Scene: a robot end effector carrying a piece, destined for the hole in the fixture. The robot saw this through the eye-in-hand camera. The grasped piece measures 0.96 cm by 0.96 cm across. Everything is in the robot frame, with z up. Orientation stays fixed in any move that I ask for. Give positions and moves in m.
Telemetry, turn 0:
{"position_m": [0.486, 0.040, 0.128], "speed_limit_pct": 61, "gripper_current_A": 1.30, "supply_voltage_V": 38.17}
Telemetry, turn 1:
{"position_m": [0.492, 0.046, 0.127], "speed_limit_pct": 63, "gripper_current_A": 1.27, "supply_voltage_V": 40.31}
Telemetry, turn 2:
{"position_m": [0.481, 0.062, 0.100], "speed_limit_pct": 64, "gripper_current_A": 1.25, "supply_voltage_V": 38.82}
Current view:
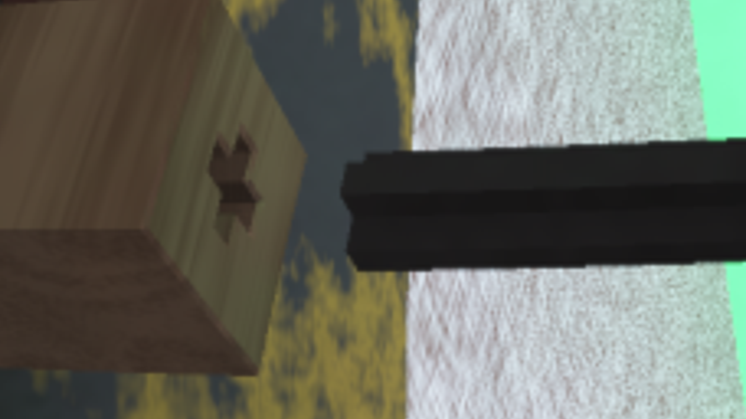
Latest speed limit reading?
64%
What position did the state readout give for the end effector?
[0.481, 0.062, 0.100]
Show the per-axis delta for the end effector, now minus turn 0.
[-0.005, 0.022, -0.028]
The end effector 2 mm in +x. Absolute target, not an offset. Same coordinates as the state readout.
[0.483, 0.062, 0.100]
